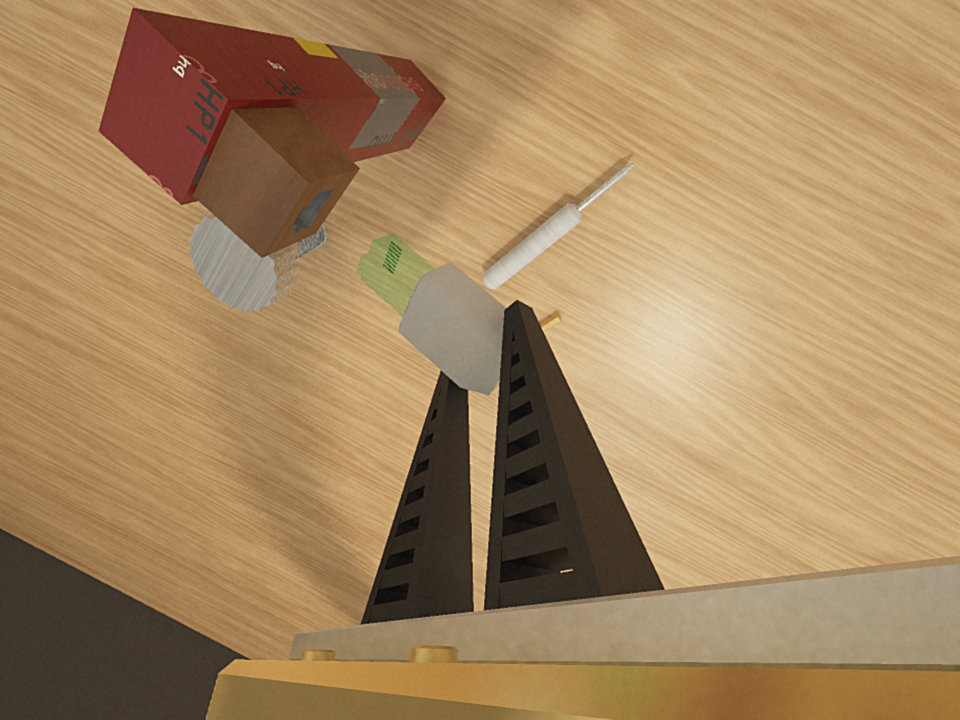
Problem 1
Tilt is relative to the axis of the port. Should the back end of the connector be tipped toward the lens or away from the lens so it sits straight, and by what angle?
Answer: Away from the lens, 19°
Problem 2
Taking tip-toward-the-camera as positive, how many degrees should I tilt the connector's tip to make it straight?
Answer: 19 degrees
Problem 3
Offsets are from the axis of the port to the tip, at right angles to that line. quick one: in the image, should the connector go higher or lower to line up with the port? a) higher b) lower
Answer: b
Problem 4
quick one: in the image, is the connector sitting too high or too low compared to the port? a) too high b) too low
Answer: a
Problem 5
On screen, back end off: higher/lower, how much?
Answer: Higher, 3°
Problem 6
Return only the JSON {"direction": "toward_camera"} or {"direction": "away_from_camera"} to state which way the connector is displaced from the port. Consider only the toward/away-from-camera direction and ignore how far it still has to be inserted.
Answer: {"direction": "away_from_camera"}
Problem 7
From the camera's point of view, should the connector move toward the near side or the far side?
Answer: Toward the near side.
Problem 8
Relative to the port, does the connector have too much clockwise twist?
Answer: No.
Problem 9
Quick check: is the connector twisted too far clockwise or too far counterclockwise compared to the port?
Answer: counterclockwise
